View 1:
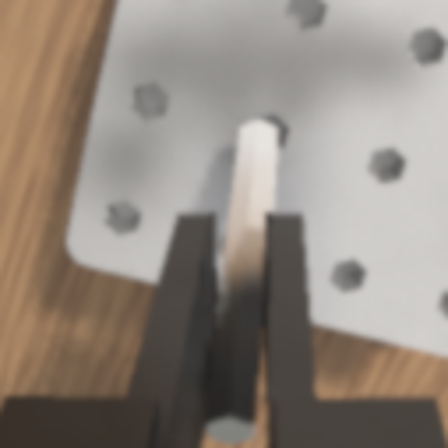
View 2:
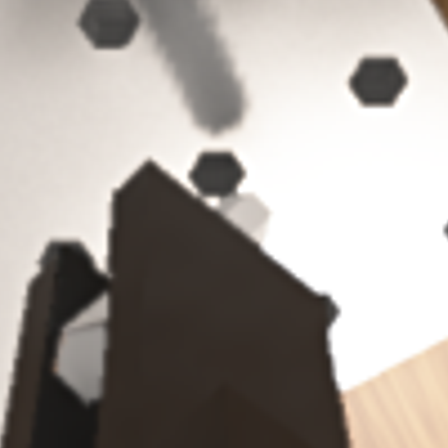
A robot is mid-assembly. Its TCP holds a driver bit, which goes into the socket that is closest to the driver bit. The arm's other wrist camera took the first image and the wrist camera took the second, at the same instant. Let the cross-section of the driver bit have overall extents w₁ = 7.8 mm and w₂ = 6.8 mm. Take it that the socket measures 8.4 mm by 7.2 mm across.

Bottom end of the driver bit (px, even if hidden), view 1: [259, 134]
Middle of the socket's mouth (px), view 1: [269, 133]
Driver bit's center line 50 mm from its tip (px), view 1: [238, 345]
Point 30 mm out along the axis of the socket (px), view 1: [268, 181]
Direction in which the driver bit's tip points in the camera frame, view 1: [0.05, -0.75, 0.66]
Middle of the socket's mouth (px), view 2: [217, 175]
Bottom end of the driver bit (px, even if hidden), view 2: [246, 218]
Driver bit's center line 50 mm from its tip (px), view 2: [142, 318]
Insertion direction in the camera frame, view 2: [0.00, -0.47, 0.88]
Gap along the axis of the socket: 11.4 mm
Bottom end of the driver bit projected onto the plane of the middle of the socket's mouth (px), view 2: [242, 178]
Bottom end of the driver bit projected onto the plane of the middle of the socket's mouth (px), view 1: [260, 118]
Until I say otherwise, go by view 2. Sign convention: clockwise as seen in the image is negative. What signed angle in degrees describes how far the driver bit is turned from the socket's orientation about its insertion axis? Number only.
16
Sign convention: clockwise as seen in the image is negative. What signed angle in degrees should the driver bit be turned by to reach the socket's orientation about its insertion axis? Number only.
-16
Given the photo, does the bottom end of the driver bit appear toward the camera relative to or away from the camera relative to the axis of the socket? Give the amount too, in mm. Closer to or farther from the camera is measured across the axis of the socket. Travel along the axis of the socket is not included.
Away, 0.9 mm
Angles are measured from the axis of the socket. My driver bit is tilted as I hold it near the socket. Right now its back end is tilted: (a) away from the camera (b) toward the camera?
b
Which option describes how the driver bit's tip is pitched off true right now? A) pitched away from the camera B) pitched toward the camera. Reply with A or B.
A
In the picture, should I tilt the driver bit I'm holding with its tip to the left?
Yes
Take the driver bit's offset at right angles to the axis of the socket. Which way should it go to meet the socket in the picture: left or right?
Left
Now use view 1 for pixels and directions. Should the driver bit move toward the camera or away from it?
away
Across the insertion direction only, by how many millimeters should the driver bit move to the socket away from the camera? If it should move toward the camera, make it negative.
+2.8 mm
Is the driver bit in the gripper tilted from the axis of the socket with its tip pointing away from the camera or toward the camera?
Toward
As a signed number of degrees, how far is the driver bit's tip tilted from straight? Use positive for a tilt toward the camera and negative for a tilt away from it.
+22°
